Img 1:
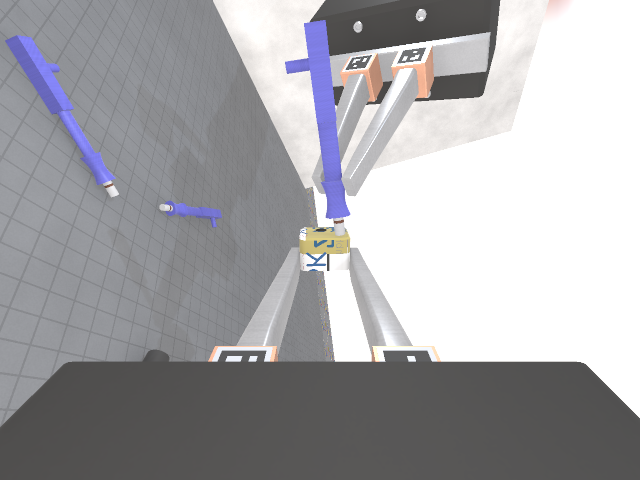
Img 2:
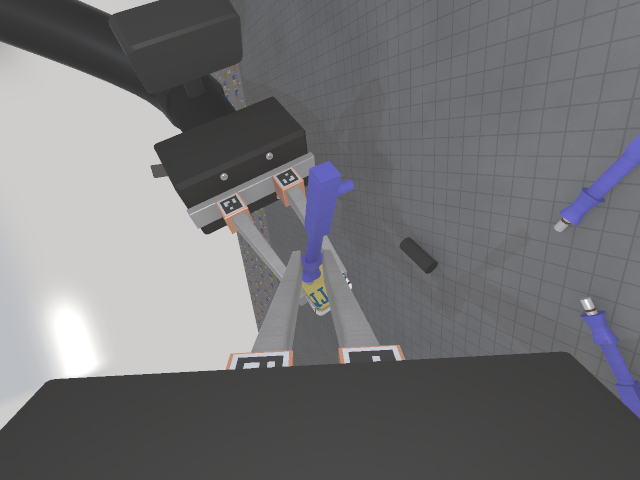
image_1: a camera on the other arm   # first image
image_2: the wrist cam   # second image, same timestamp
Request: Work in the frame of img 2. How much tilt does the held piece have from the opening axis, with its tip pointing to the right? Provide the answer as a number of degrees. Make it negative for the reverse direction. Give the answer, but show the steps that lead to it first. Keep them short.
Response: Tip at (309, 281)
50 mm back along its center line: (316, 229)
If it were straight, that would be at (306, 239)
The difference has a component of 10.3 px to the right
At about 2.37 px/mm, that's 10.3 / 2.37 = 4.3 mm
Its back end leans asin(4.3 / 50) = 5° that way, so its tip points to the left
=> -5
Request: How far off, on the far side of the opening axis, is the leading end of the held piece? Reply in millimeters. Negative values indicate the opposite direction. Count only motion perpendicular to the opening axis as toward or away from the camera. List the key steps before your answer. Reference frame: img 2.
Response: Img 2: tip at (309, 281), opening at (332, 287)
Img 1: tip at (340, 234), opening at (321, 230)
Let g be the gap along the axis, d the offset away from img 2's camera, and s the offset to the right in img 2
s ≈ -13.0 mm
In img 2 it looks 1.8 mm out along the axis: 0.33 g + 0.94 d + 0.1 s = 1.8
In img 1 it looks -2.0 mm out along the axis: 0.97 g - 0.21 d + 0.14 s = -2.0
Solving: g = 0.5 mm, d = 3.1 mm
=> 3.1
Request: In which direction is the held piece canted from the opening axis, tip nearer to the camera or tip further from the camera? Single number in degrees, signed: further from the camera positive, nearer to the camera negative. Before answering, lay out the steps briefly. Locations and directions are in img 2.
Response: Tip at (309, 281)
50 mm back along its center line: (316, 229)
If it were straight, that would be at (306, 239)
The difference has a component of 10.7 px further from the camera
At about 2.08 px/mm, that's 10.7 / 2.08 = 5.1 mm
Its back end leans asin(5.1 / 50) = 6° that way, so its tip points nearer to the camera
=> -6
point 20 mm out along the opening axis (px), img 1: (320, 189)
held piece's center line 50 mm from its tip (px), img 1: (326, 120)
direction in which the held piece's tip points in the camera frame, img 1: [0.13, 0.92, 0.37]
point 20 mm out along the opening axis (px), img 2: (333, 274)
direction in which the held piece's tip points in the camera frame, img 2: [-0.11, 0.51, 0.86]
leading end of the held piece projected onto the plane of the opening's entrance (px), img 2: (309, 281)
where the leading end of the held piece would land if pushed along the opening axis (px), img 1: (340, 235)
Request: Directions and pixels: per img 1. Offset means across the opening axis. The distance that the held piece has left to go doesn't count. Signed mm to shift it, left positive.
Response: 9.3 mm
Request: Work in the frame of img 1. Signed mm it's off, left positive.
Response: -9.3 mm
